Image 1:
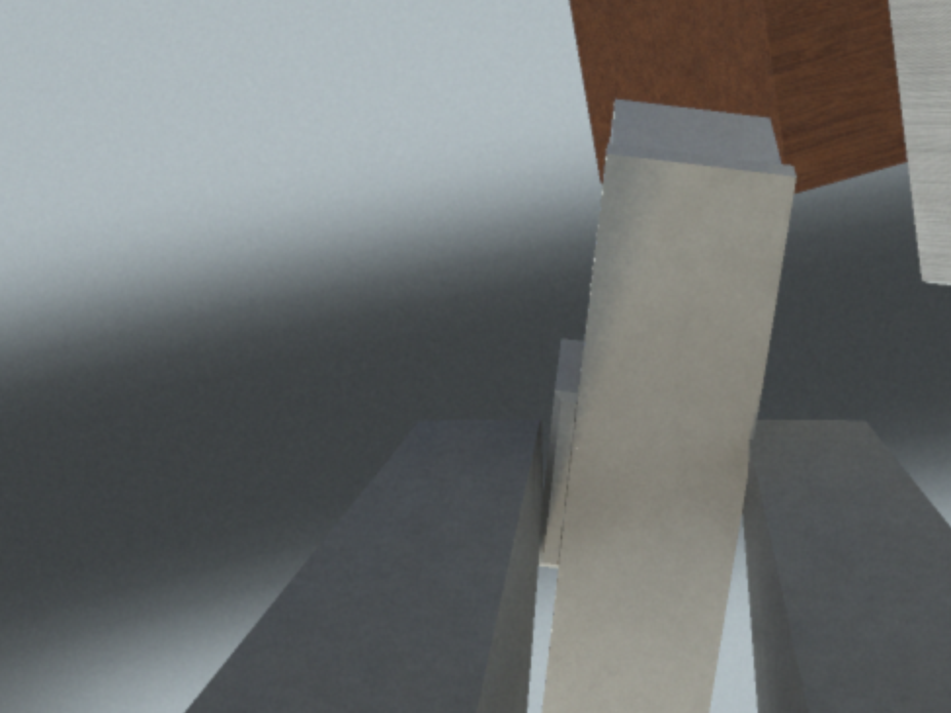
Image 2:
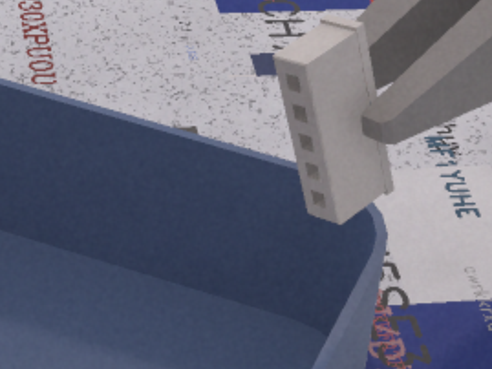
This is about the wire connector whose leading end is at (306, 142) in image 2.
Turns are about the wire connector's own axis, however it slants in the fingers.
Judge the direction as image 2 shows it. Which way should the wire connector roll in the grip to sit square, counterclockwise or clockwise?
Clockwise
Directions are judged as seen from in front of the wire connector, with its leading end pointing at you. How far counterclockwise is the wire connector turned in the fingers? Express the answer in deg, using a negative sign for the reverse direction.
7
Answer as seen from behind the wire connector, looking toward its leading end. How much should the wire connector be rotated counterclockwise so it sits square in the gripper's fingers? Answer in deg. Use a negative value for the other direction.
7
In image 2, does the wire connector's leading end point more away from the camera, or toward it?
Toward
